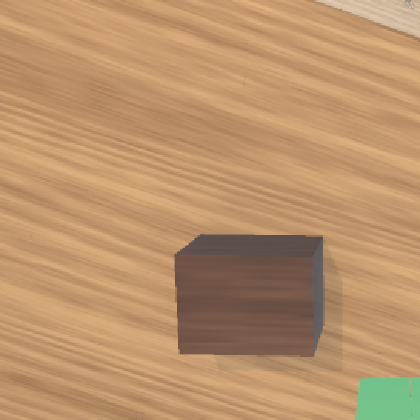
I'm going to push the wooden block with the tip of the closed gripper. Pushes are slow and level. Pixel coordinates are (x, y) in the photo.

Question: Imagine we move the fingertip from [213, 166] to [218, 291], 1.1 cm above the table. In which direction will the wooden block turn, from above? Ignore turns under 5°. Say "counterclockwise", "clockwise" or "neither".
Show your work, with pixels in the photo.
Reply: In the photo, it goes mostly down.
The center of mass is at [254, 292]. Projected to the push's height, it's at [258, 287].
The push's line passes left of the center of mass.
Pushing down, left of the center of mass, turns it counterclockwise.
Answer: counterclockwise
